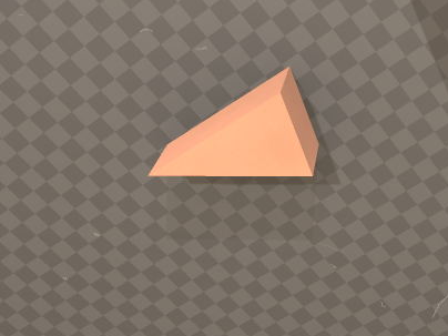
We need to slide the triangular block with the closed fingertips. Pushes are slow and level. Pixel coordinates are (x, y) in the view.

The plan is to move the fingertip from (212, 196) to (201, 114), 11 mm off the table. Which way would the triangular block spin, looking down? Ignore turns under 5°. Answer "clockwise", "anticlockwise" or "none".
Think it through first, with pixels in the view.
In the view, it goes mostly up.
The center of mass is at (252, 133).
The push's line passes left of the center of mass.
Pushing up, left of the center of mass, turns it clockwise.
Answer: clockwise
